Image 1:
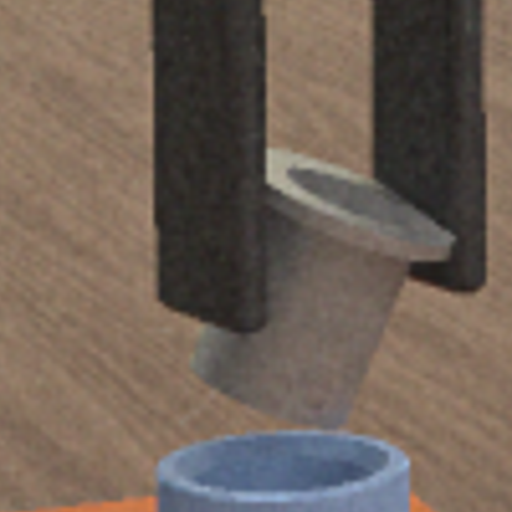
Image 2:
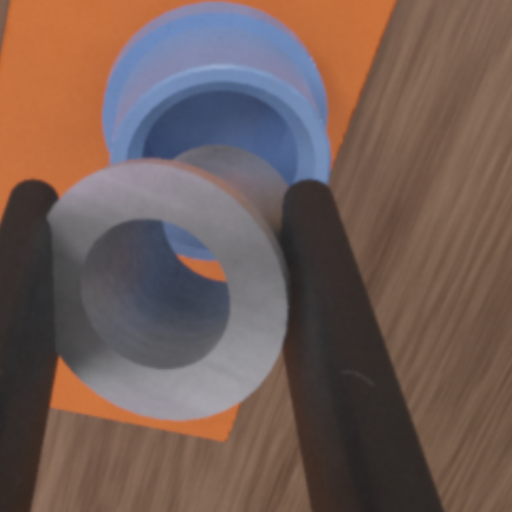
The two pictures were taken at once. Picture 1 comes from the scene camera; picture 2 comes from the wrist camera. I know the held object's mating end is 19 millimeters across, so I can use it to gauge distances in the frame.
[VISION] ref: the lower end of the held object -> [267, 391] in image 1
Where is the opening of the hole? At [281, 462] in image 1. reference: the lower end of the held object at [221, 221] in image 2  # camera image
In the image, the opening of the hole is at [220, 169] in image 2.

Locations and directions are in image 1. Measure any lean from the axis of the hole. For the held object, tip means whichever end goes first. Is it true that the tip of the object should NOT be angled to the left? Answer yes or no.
yes

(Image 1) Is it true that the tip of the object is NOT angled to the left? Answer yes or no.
no

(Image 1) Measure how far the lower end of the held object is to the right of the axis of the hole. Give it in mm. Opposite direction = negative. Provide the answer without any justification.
-1.5

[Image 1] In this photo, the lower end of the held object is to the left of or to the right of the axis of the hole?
Left

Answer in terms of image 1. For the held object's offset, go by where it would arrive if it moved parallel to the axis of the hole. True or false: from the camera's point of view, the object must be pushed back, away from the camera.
False

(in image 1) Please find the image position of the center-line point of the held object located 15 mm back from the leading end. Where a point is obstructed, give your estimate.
[318, 267]

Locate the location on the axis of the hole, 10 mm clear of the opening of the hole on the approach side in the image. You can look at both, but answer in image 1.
[280, 373]

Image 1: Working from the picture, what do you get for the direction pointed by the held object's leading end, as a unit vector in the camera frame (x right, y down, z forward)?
[-0.38, 0.92, 0.01]

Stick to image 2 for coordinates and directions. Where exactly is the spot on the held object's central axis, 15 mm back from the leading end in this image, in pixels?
[182, 264]

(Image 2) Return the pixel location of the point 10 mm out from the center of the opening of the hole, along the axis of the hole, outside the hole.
[225, 209]

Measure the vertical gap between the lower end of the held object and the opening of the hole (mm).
7.3 mm

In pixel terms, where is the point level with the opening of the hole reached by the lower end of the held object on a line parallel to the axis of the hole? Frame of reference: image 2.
[218, 192]

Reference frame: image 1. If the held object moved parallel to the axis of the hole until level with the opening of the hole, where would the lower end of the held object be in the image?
[268, 456]

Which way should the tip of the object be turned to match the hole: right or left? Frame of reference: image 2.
Left

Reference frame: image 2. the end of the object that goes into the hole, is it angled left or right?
right

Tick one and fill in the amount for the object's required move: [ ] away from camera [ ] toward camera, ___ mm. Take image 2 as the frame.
Toward camera, 3.1 mm

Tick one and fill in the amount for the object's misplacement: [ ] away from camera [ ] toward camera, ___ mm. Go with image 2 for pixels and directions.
Away from camera, 3.1 mm
